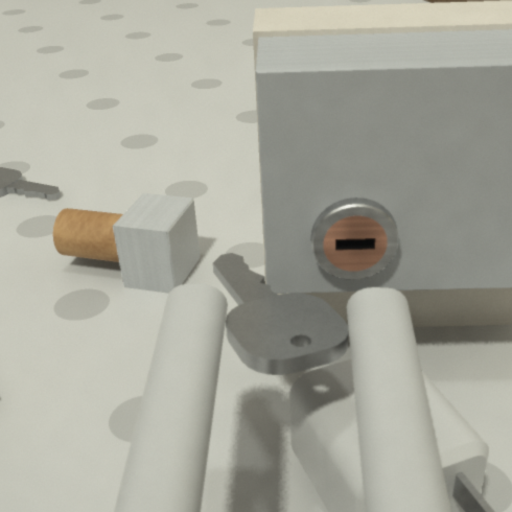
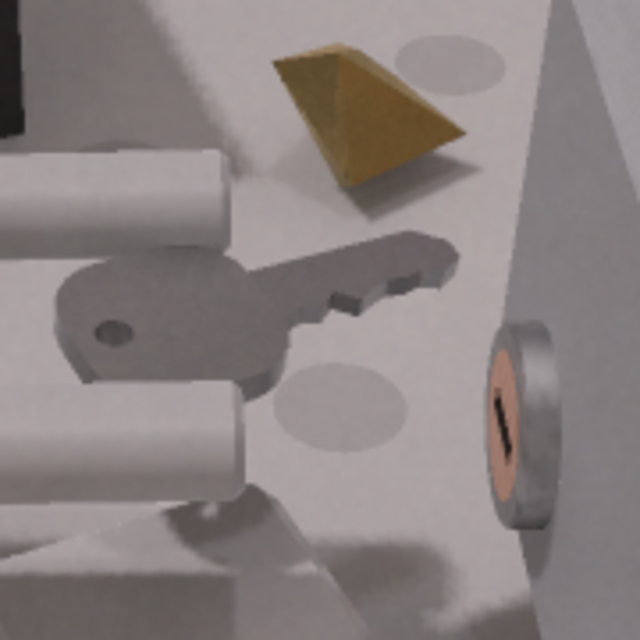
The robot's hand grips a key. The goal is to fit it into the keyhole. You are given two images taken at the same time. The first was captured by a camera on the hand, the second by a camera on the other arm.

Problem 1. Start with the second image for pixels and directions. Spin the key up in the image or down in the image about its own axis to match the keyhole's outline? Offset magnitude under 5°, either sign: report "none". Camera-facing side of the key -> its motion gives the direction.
none
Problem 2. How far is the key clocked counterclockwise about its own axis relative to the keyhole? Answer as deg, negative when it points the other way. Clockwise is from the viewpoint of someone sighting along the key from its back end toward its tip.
-2
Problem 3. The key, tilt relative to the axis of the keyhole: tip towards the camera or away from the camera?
Away
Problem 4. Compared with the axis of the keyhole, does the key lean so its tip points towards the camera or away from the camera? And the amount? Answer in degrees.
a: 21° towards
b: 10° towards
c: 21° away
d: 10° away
c
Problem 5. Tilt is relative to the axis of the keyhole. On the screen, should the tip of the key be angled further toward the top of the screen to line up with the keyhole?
No
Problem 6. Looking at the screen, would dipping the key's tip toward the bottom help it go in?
Yes
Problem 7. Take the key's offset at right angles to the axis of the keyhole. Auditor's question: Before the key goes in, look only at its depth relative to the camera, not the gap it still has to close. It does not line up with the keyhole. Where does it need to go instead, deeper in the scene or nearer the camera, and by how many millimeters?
Nearer the camera, 24.3 mm
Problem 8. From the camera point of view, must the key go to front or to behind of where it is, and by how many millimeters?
To front, 24.3 mm
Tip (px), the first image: [226, 258]
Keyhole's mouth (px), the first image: [355, 244]
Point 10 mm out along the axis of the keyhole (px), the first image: [359, 267]
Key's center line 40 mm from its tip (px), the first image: [300, 348]
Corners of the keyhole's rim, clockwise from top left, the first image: [335, 239], [375, 238], [374, 249], [335, 250]
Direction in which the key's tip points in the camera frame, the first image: [-0.41, -0.48, 0.78]
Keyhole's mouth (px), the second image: [503, 425]
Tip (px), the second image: [451, 256]
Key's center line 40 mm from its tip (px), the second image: [114, 345]
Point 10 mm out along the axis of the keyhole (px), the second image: [399, 427]
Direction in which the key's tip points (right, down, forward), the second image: [0.91, -0.26, 0.33]
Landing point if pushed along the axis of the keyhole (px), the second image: [458, 256]
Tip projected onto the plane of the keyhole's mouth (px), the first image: [226, 256]
